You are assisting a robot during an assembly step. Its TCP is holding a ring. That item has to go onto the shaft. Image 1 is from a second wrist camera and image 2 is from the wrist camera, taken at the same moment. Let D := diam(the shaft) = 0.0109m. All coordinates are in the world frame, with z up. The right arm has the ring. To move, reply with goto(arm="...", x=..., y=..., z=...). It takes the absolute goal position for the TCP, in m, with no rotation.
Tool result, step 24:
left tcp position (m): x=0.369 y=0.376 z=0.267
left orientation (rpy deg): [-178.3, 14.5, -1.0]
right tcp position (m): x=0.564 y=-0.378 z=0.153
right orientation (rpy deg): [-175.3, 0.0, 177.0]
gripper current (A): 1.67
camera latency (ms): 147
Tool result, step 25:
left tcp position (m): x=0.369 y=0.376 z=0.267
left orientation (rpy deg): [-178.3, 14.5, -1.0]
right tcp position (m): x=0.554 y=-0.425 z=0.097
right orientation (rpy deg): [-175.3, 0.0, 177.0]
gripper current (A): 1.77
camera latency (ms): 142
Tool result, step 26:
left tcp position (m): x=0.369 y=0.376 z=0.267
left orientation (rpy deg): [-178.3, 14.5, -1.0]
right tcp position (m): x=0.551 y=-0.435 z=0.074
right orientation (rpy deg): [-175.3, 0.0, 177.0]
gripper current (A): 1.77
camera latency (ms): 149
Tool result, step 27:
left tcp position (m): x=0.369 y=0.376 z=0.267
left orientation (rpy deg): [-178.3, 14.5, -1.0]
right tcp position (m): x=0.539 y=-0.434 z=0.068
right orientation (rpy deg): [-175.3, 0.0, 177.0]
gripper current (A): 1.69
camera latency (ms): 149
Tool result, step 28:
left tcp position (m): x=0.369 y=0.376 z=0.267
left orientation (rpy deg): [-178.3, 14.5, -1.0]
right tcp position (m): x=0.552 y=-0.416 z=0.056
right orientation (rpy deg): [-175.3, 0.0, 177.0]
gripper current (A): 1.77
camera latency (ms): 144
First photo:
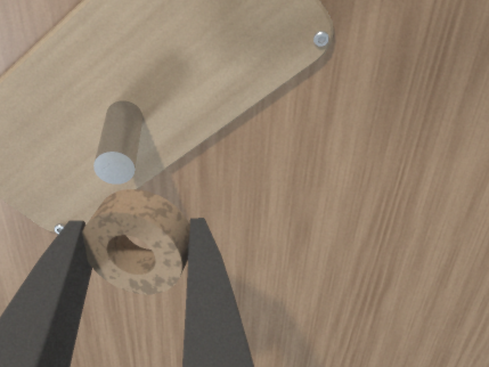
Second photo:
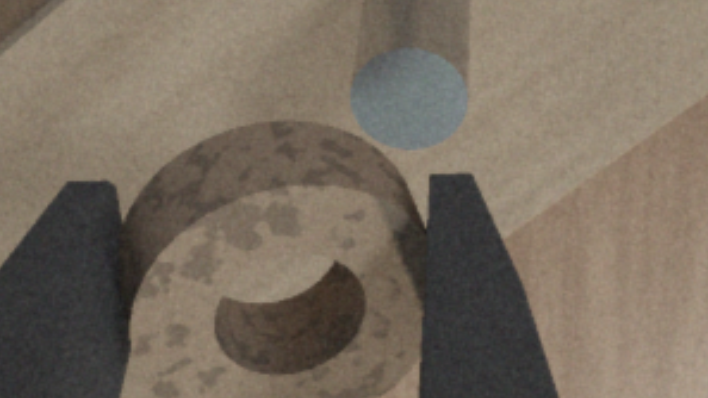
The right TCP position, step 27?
x=0.539 y=-0.434 z=0.068
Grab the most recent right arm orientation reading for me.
[-175.3, 0.0, 177.0]
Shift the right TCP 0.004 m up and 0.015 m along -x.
goto(arm="right", x=0.537, y=-0.416, z=0.060)
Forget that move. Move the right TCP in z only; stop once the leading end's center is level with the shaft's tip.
goto(arm="right", x=0.552, y=-0.416, z=0.032)
